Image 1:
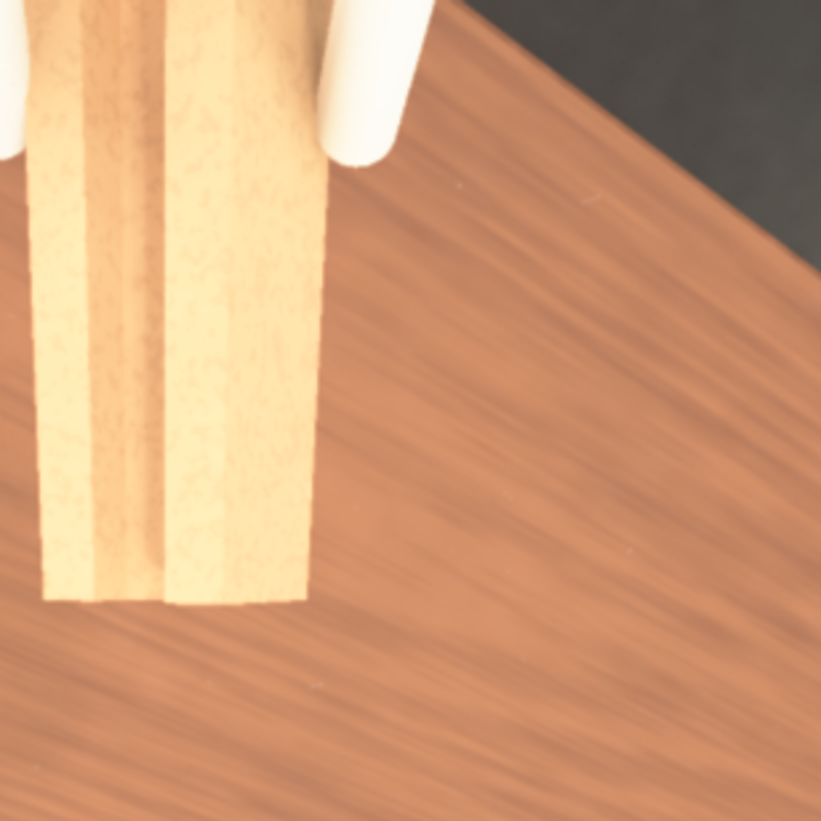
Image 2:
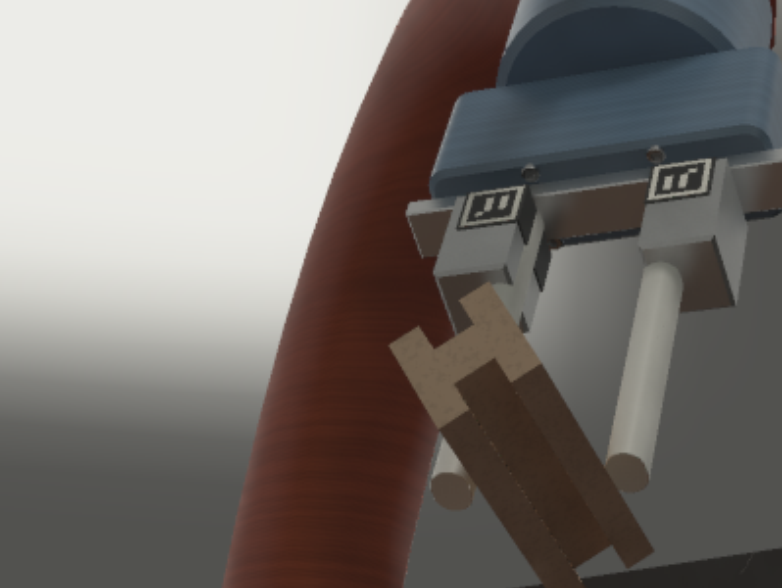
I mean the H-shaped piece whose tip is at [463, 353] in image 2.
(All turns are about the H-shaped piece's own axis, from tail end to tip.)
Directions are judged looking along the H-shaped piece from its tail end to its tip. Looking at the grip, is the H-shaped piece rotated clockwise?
Yes
